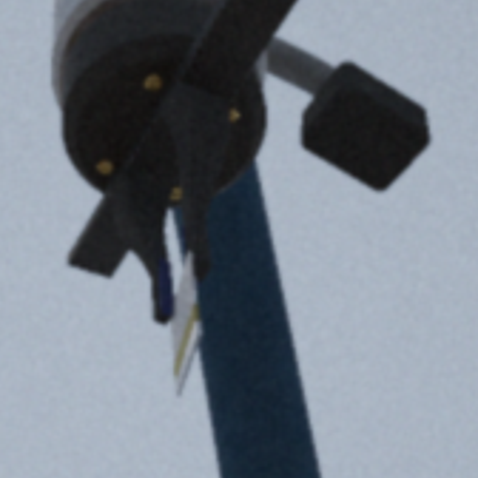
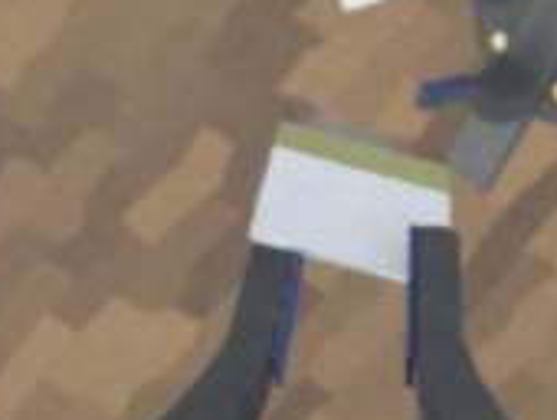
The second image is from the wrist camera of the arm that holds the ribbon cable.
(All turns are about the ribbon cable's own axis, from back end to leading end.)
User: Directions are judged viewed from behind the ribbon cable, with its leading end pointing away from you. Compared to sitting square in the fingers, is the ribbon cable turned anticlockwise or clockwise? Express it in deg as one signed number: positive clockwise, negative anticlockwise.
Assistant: 17.9

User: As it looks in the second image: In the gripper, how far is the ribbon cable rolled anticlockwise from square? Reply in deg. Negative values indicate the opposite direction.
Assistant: -17.9

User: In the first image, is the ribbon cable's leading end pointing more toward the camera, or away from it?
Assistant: toward

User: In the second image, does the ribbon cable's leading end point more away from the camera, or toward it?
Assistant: away

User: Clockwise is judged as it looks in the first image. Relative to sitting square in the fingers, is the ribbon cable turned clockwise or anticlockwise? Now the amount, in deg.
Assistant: anticlockwise, 17.9°
